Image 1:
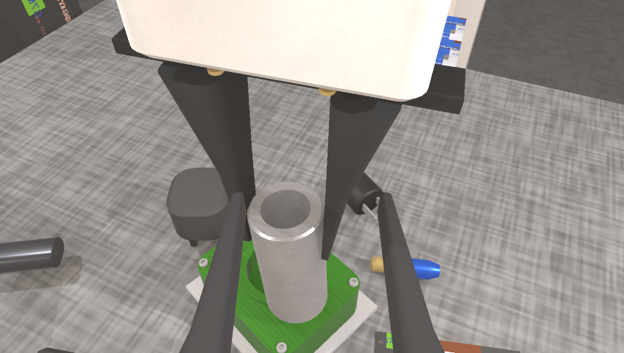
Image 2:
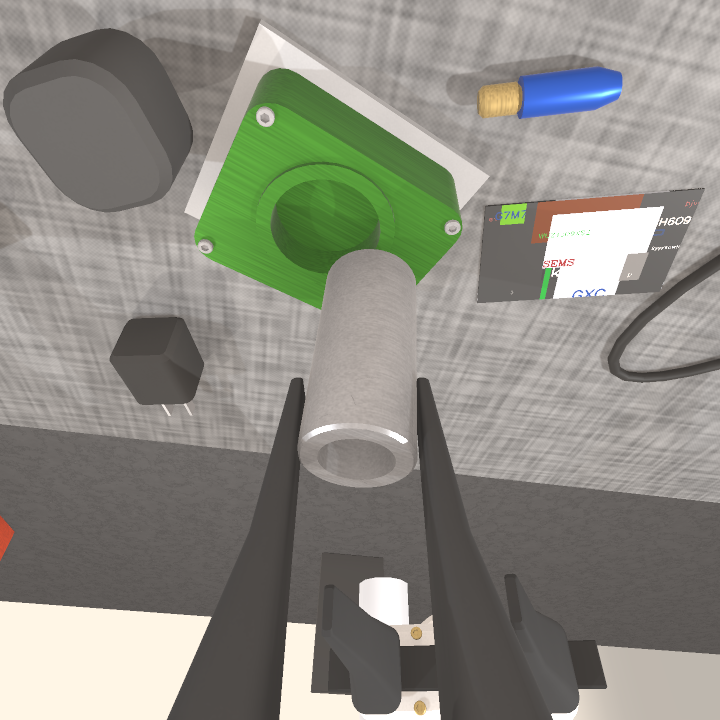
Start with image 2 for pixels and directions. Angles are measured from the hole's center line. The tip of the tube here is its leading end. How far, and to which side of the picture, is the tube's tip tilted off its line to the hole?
2° to the right
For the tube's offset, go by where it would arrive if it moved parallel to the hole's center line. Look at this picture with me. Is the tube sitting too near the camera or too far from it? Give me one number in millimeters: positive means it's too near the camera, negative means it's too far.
-18 mm
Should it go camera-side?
Yes.
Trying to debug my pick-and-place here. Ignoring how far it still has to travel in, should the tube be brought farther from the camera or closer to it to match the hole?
Closer
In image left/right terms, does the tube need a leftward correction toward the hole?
Yes
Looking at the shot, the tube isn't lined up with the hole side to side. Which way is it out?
Right
